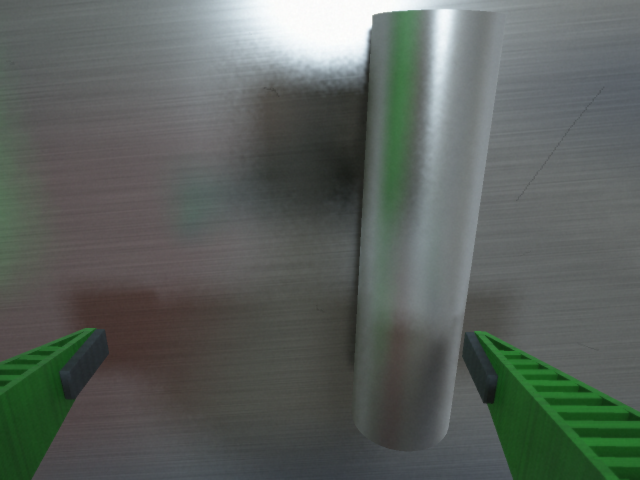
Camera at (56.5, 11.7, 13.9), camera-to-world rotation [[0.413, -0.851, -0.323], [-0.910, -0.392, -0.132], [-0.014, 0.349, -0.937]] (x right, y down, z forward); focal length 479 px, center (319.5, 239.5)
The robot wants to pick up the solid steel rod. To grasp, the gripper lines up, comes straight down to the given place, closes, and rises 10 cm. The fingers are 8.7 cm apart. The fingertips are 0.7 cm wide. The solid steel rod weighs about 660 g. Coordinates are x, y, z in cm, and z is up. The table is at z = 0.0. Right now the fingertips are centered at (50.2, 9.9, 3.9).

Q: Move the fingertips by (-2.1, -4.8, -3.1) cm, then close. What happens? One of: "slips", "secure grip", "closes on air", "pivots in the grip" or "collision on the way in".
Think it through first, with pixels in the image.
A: Open fingertips: (269, 391) and (531, 394)
Their height above the table: 0.7 cm
Way in: clear.
The fingers overlap it by 2.3 cm from their tips.
Width at the pads: 3.0 cm
Once gripped, the pads press on it head-on.
Weight: about 660 g
Center of mass: (415, 245), 5.7 cm horizontally from the middle of where it's gripped
That's more twist than the pads can resist.
Answer: pivots in the grip
